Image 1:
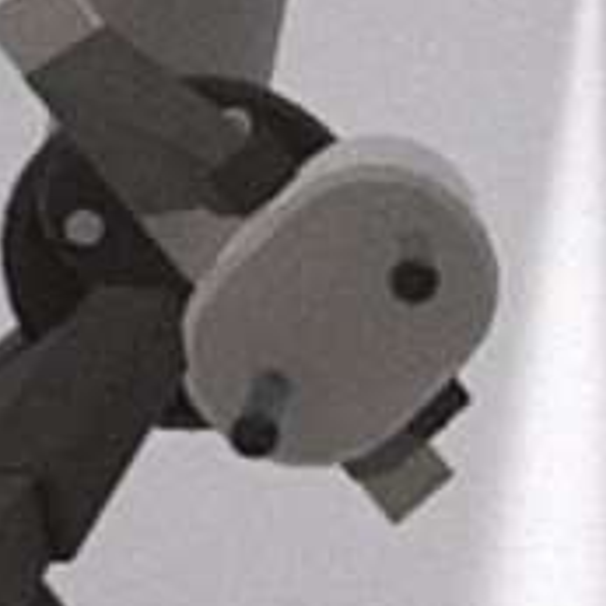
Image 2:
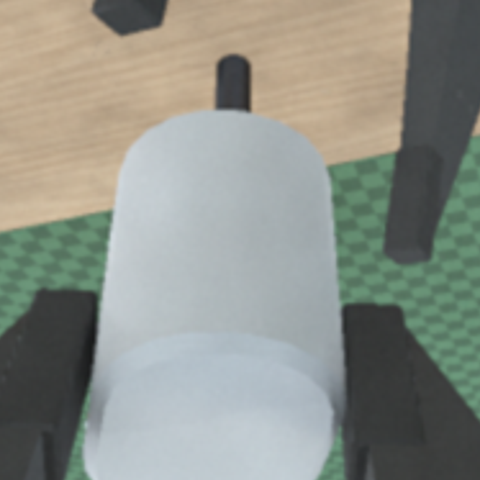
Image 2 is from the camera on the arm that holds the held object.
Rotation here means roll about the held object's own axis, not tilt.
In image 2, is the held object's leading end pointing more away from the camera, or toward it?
away
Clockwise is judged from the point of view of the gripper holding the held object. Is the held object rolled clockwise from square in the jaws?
yes
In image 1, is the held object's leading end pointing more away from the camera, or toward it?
toward
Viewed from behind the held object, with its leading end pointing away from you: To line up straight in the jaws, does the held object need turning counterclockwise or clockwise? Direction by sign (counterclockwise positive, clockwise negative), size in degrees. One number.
9
